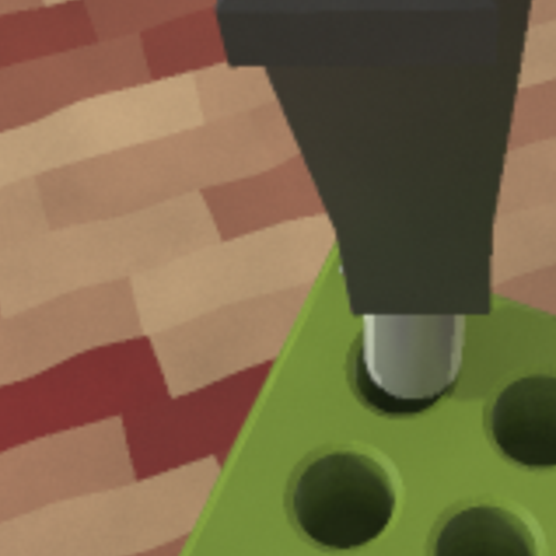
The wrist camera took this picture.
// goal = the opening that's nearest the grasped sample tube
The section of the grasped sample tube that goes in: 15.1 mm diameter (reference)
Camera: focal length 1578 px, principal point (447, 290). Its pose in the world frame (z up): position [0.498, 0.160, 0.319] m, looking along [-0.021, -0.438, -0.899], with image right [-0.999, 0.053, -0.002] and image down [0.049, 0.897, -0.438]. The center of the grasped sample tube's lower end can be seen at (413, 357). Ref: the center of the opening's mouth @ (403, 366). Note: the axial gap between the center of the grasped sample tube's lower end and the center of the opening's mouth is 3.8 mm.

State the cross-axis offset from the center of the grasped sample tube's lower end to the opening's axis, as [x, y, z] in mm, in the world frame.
[1.7, -0.2, 0.0]
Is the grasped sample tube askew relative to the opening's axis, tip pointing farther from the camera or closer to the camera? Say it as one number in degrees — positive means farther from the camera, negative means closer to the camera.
1
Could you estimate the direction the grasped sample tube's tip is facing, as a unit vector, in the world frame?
[0.04, -0.01, -1.00]
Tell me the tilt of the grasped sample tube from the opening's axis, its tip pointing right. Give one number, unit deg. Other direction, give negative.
-2
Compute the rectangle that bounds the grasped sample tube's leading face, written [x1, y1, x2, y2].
[370, 317, 456, 396]
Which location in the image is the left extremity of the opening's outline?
(354, 369)
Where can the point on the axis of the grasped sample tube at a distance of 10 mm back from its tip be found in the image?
(414, 331)
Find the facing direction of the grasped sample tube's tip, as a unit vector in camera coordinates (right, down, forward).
[-0.03, 0.43, 0.90]
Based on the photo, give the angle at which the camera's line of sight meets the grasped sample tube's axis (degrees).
23°
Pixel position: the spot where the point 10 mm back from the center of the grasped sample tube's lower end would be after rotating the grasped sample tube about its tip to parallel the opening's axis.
(411, 330)
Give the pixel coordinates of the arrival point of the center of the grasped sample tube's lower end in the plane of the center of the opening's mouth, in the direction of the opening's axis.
(413, 366)
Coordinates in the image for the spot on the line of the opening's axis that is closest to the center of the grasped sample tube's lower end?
(402, 356)
